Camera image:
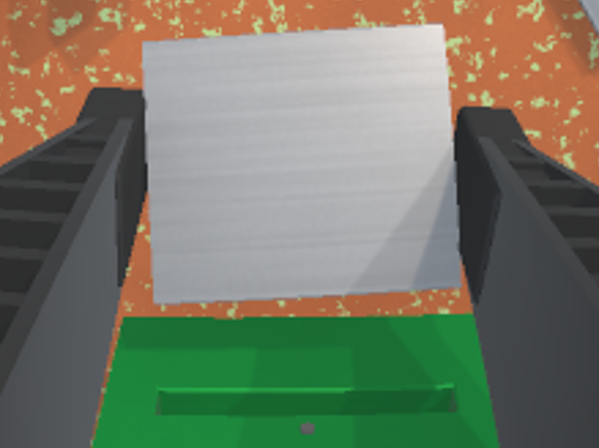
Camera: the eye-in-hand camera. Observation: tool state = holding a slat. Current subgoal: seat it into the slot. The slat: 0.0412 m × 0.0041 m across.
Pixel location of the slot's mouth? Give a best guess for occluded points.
x=306, y=401

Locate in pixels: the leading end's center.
x=308, y=296

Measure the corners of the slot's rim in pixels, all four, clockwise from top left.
x=158, y=389, x=452, y=386, x=458, y=409, x=154, y=412

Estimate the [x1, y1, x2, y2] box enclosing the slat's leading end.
[154, 285, 461, 304]

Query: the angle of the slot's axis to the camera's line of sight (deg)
47.9°

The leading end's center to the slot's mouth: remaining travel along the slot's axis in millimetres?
15 mm

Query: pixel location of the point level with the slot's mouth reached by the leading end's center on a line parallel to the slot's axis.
x=306, y=380

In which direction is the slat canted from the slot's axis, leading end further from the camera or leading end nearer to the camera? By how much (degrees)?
Nearer, 30.3°

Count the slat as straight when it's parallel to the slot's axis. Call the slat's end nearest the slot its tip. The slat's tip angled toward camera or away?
toward

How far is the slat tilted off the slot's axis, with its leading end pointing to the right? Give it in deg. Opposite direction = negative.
3.7

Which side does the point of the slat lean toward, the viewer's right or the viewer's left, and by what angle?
The viewer's right, 3.7°

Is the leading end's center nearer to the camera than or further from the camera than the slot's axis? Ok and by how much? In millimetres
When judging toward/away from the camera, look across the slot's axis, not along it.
Further, 5 mm
